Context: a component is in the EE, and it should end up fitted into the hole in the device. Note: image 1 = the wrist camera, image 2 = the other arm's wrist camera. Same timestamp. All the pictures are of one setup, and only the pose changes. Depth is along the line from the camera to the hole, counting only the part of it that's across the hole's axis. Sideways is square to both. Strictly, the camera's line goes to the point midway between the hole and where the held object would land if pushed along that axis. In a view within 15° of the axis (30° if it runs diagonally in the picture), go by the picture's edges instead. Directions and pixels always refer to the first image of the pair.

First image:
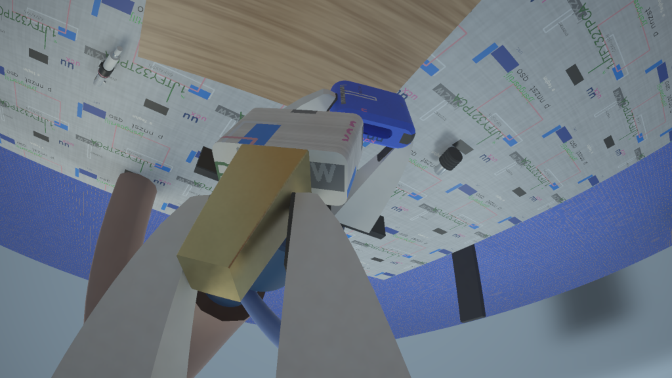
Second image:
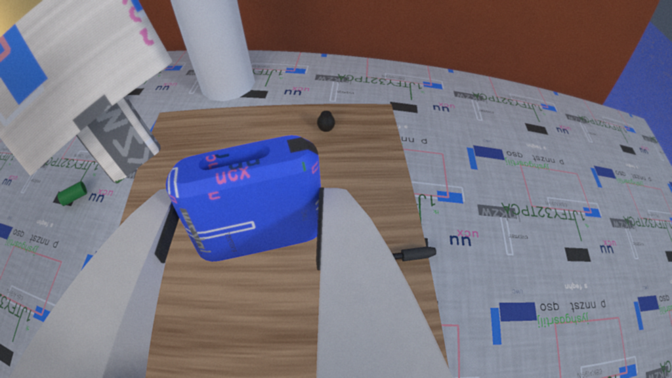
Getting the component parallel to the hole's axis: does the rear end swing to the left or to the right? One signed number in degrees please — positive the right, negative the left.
13

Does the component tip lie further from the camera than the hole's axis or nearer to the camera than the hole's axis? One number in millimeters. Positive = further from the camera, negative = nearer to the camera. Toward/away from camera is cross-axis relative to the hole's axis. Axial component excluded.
-11.6

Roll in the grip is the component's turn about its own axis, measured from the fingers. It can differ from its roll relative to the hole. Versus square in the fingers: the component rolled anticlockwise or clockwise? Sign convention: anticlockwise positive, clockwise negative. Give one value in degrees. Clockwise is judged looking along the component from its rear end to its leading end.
-1

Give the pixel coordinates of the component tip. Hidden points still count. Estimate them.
(317,114)

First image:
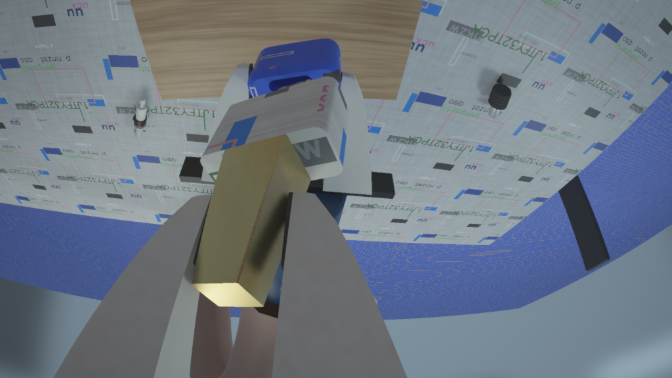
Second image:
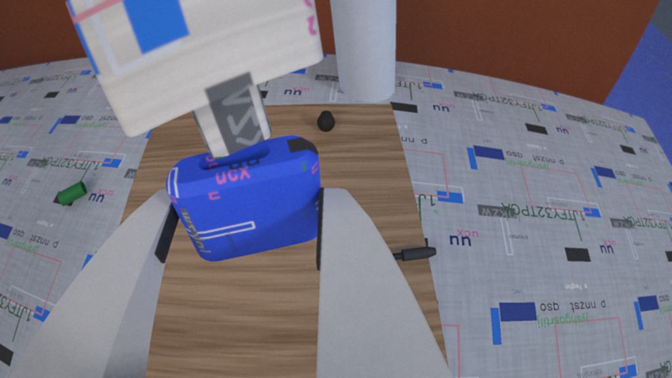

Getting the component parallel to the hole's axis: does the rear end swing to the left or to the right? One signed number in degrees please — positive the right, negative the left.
5

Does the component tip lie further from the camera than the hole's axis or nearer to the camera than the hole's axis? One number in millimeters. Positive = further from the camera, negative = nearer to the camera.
-0.8

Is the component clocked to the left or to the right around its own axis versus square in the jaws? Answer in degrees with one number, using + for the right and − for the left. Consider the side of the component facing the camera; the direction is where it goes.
-18

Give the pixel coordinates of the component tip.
(295,86)

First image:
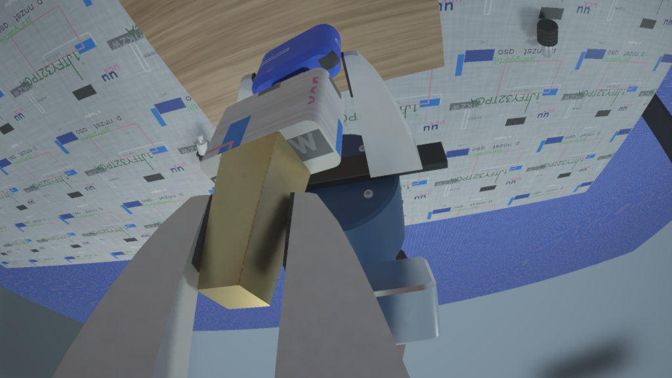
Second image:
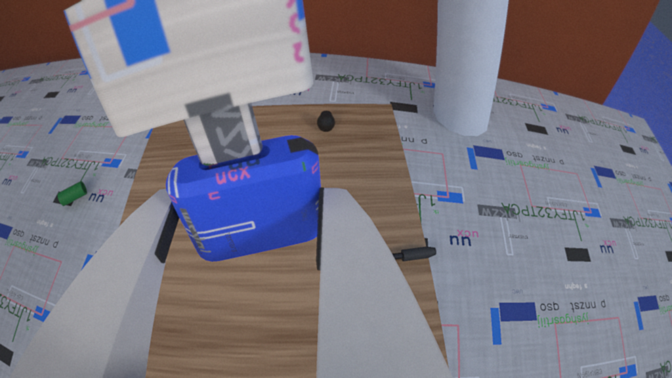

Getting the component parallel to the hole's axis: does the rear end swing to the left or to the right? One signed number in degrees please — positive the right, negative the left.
2

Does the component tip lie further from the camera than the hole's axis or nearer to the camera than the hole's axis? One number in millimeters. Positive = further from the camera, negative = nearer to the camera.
0.3

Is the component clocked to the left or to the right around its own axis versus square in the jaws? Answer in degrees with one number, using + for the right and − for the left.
-24

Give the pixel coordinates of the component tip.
(289,81)

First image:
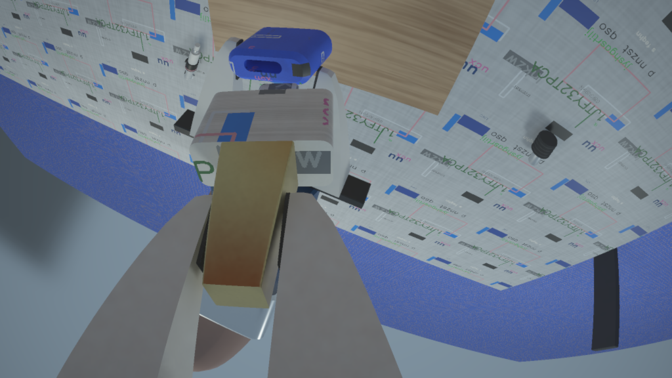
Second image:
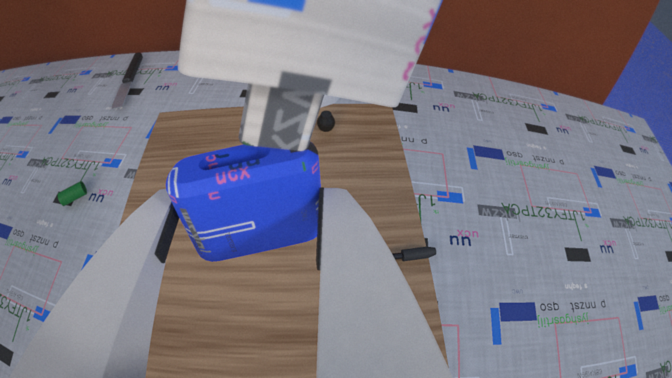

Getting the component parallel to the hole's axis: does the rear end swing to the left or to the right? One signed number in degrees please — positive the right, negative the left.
-14

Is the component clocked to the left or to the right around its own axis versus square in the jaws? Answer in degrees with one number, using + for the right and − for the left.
2

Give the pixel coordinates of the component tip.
(279,86)

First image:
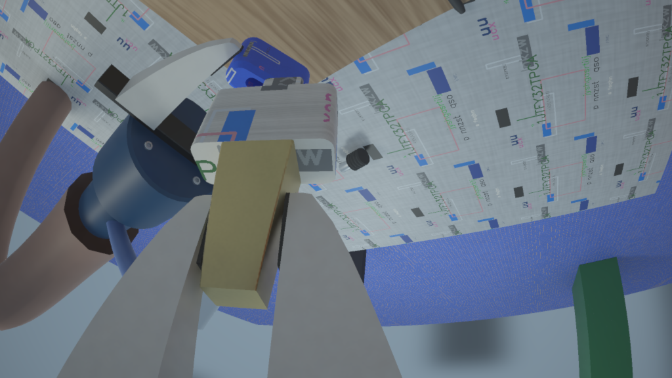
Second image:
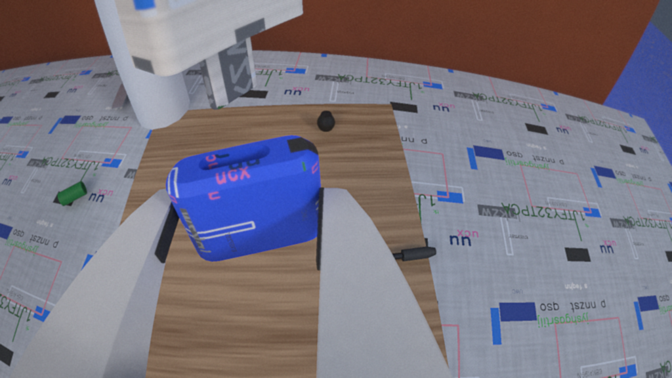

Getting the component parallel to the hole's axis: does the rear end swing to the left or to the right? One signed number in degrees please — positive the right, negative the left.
1

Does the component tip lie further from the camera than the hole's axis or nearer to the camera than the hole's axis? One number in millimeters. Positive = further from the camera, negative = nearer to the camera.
-12.3

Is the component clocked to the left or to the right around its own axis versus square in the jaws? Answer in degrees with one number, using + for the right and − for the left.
-1

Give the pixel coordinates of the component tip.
(283,80)

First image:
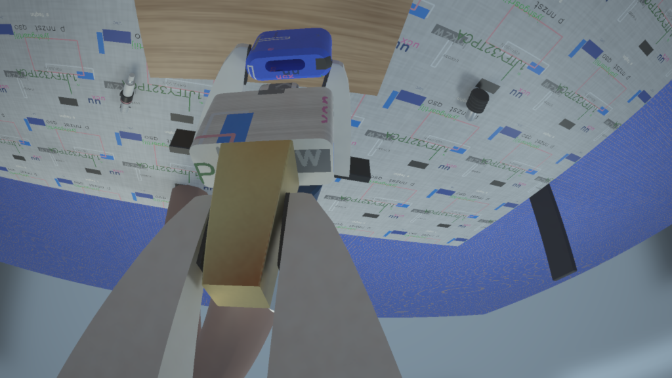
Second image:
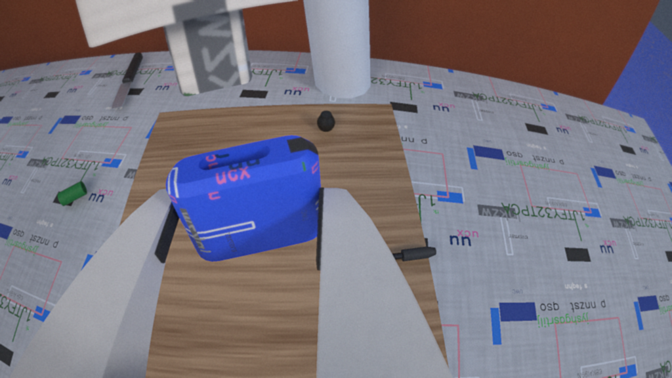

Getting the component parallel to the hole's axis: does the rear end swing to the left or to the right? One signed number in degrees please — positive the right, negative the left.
0

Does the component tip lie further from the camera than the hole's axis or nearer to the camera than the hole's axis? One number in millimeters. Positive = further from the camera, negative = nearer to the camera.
0.0

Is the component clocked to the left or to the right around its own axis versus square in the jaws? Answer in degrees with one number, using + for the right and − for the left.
0

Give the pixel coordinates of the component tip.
(279,86)
